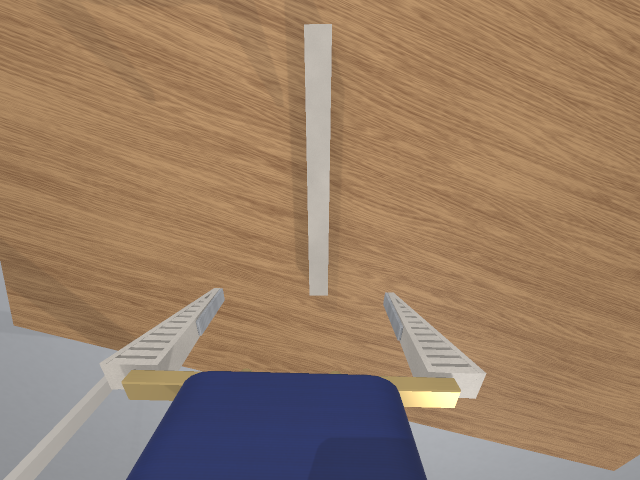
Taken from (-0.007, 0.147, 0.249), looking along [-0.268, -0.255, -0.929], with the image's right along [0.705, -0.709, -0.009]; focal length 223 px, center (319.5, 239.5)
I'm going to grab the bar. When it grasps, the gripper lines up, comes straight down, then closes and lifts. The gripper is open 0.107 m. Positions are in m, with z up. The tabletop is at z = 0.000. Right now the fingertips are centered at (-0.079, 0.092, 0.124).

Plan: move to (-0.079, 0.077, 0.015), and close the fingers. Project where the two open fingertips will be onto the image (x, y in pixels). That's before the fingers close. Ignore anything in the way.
(273, 244) and (367, 247)

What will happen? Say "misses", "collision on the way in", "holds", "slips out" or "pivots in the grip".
holds

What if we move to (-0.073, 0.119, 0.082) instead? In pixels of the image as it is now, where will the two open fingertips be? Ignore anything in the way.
(222, 238) and (354, 242)

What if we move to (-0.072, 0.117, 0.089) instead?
(221, 241) and (358, 245)
